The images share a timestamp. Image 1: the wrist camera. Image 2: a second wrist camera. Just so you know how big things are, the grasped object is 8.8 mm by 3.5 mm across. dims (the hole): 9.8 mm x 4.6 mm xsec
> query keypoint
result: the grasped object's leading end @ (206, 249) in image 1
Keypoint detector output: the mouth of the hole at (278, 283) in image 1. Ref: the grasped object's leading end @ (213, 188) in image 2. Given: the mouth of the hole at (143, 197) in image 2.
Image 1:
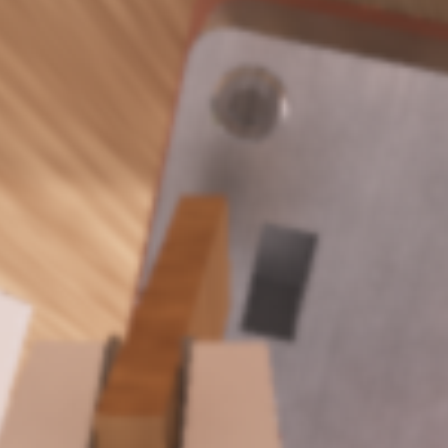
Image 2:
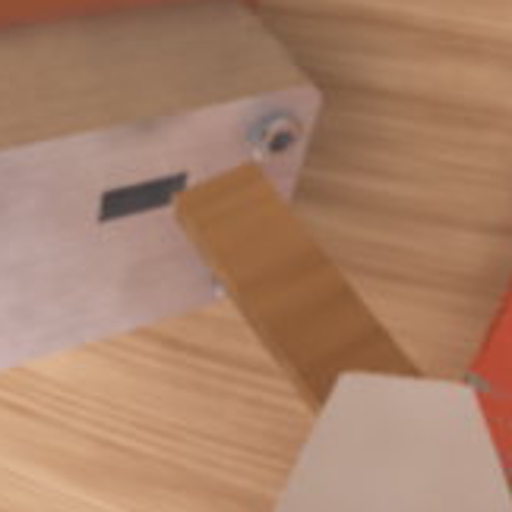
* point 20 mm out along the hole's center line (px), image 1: (265, 377)
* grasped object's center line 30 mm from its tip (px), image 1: (159, 405)
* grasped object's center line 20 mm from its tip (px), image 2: (327, 343)
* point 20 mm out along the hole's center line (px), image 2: (243, 346)
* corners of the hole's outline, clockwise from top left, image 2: (102, 192), (188, 171), (181, 201), (97, 223)
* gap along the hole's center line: 0.6 cm
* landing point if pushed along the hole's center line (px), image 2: (183, 146)
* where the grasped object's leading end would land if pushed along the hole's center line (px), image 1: (213, 225)
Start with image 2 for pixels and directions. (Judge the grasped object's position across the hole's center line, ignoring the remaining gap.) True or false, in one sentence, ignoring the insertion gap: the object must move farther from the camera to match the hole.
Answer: True, it must move farther from the camera.
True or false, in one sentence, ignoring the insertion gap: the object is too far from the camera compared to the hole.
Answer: False, it is not too far from the camera.
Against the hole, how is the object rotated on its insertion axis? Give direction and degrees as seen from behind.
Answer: Anticlockwise 14°
